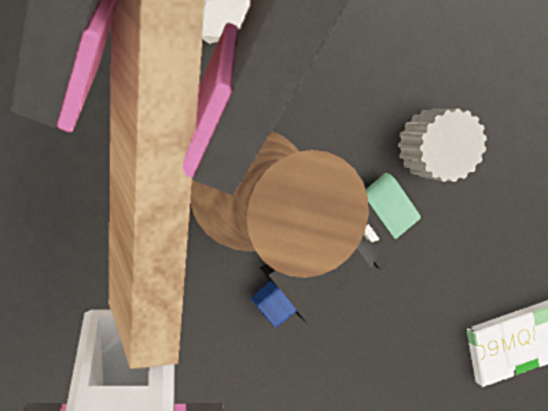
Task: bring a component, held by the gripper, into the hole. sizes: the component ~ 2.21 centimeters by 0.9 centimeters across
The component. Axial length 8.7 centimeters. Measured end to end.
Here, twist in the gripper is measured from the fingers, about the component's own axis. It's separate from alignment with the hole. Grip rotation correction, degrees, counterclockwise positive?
-16.8°
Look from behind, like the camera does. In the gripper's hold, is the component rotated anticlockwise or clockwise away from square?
It's rotated anticlockwise by 16.8 degrees.
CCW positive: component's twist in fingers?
+16.8°
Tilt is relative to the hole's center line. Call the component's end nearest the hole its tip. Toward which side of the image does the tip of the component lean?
Left
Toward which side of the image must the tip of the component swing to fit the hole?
Right
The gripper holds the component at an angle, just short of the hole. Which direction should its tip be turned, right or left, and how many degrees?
Right, 3.3 degrees
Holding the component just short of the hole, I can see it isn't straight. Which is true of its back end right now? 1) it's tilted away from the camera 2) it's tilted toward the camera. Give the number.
2
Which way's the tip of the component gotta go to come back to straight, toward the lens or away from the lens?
Toward
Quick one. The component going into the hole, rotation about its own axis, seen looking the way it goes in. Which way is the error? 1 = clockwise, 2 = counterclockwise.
2
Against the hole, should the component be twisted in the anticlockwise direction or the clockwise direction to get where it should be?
clockwise
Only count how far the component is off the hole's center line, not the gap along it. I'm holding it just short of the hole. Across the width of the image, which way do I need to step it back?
To the left.
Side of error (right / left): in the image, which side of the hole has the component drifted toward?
Right
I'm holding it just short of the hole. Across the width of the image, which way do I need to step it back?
To the left.
